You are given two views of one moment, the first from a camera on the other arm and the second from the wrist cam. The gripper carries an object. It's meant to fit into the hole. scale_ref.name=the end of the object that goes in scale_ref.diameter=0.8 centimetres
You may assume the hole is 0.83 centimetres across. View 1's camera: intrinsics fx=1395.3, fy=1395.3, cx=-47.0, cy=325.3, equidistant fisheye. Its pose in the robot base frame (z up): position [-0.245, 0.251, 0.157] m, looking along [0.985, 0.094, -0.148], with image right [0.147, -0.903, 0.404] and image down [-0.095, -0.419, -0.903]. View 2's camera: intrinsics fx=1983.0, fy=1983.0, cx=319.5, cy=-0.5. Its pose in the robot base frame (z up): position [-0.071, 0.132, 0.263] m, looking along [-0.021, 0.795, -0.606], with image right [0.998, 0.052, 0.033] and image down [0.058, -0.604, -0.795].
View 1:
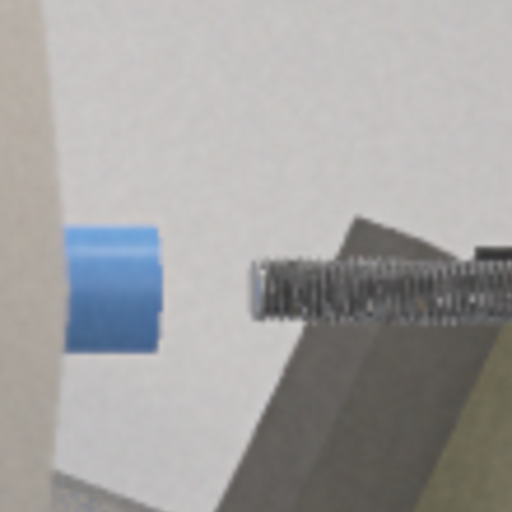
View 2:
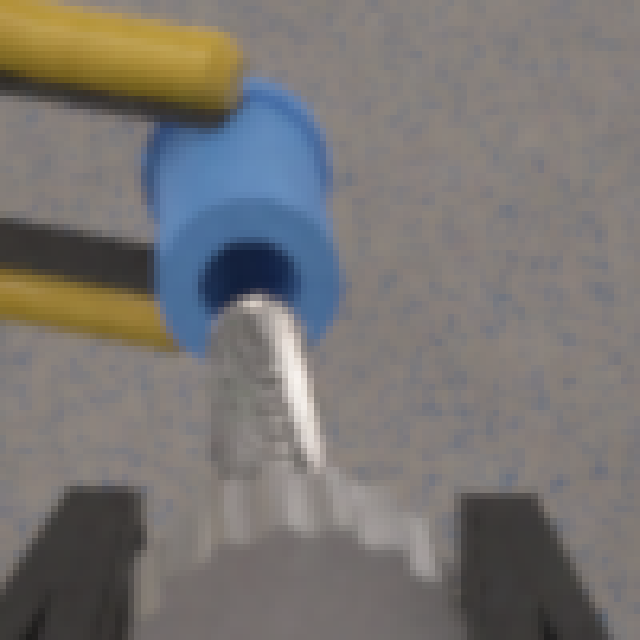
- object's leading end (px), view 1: (253, 289)
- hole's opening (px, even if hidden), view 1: (154, 289)
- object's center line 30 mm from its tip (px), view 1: (488, 291)
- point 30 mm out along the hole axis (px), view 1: (398, 289)
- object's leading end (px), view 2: (257, 345)
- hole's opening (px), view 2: (249, 286)
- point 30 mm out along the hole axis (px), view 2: (269, 451)
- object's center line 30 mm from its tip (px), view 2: (281, 542)
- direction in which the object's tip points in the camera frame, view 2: [-0.08, -0.23, 0.97]
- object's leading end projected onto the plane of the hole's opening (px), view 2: (250, 287)
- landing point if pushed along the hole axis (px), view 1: (154, 289)
